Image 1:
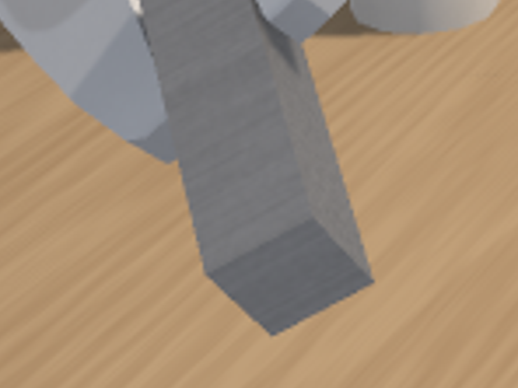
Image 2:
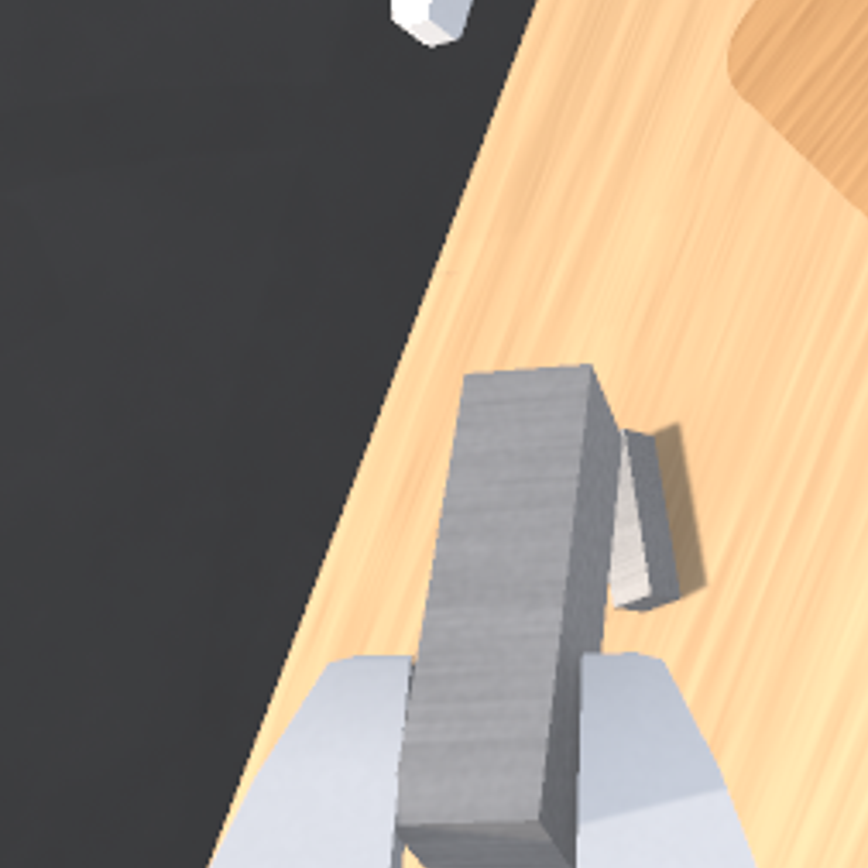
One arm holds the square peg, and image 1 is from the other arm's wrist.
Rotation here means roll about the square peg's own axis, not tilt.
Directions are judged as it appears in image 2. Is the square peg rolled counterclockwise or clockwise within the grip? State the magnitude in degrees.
Counterclockwise, 13°
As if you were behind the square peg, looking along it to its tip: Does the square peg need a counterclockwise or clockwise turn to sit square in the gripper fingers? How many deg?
Clockwise, 13°
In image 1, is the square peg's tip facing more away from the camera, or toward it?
Toward
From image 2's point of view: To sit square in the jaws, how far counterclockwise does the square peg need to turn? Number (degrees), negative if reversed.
-13
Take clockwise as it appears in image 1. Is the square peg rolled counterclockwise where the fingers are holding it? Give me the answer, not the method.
No
